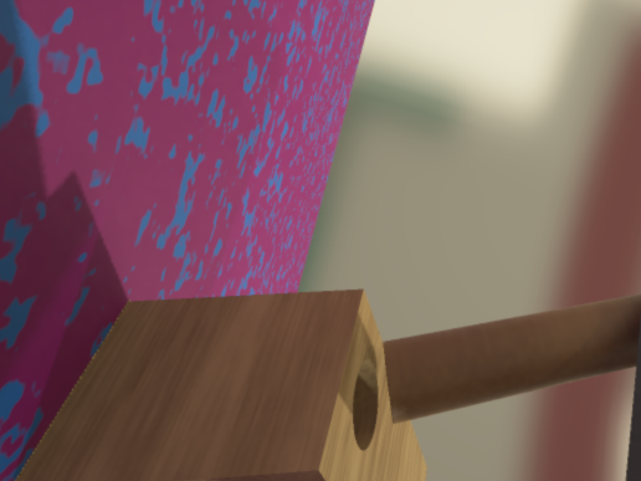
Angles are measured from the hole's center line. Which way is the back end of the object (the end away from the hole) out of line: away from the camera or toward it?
Away from the camera
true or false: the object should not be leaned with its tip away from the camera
false
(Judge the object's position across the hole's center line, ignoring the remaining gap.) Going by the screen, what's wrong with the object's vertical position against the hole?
It's high
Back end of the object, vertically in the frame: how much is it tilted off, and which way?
9°, up
